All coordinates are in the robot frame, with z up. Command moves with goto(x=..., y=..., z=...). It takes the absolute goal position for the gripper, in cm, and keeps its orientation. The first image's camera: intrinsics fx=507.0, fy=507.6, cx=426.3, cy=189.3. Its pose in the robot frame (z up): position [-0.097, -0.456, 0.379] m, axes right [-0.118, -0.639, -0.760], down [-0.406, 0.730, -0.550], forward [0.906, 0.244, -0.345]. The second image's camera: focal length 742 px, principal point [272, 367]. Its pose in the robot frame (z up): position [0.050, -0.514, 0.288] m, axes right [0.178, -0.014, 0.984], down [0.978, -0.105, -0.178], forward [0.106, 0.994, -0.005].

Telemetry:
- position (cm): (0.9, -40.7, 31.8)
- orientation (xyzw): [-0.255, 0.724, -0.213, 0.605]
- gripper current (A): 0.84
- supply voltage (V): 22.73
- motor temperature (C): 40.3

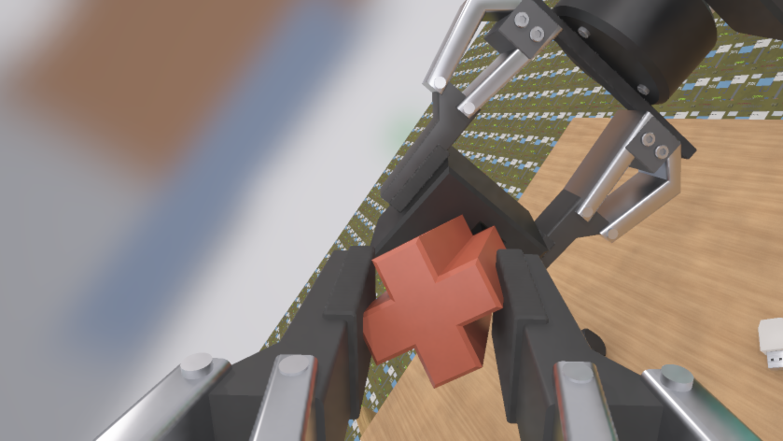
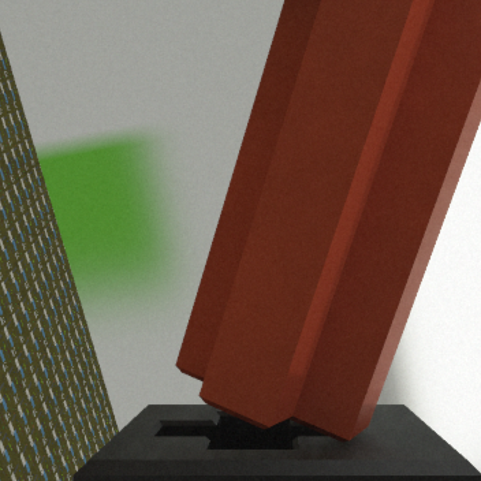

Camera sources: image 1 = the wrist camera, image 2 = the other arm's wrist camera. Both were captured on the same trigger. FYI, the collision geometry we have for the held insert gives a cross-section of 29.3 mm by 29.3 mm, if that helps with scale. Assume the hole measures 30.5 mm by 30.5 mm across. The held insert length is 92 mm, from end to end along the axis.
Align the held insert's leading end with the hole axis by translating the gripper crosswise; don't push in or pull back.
goto(x=0.8, y=-40.4, z=31.5)
